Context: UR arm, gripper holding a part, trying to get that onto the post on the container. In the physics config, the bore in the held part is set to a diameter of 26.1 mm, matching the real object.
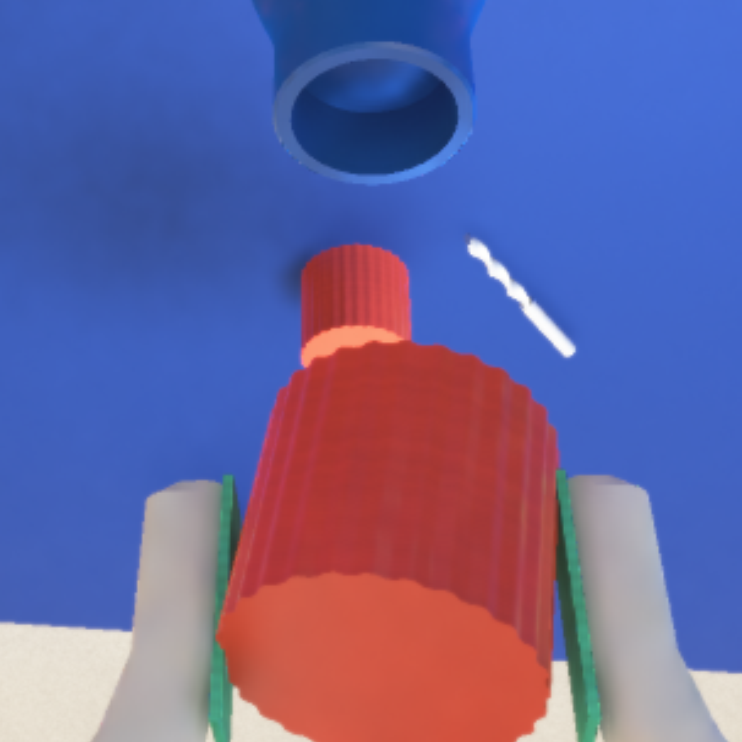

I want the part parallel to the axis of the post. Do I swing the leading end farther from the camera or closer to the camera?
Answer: closer
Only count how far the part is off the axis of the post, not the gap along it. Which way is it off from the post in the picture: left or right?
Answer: Right
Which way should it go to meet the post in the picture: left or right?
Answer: Left
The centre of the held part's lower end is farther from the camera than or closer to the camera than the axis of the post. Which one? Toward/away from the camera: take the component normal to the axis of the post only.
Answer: farther
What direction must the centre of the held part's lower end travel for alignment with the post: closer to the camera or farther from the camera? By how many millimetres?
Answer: closer, 3 mm
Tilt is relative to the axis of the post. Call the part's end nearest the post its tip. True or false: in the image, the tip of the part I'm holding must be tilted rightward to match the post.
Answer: False
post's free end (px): [374, 119]
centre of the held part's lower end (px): [412, 442]
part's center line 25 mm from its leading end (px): [382, 654]
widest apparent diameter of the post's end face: 196 px
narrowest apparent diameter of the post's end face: 136 px
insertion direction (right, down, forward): [0.03, -0.76, 0.65]
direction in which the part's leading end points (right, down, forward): [0.19, -0.63, 0.75]
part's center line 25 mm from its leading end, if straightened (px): [424, 679]
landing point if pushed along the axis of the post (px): [396, 135]
